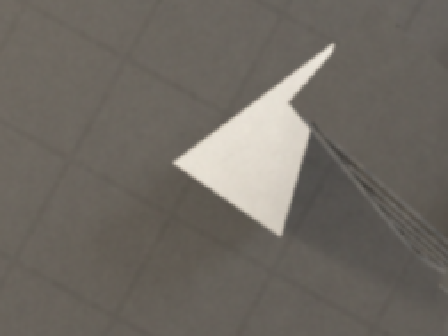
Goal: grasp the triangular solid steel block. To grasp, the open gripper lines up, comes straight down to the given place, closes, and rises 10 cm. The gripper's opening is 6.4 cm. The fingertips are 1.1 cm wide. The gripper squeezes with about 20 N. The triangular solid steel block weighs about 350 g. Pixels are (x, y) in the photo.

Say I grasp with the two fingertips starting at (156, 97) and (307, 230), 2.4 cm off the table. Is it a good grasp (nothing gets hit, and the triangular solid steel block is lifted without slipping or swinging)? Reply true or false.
true
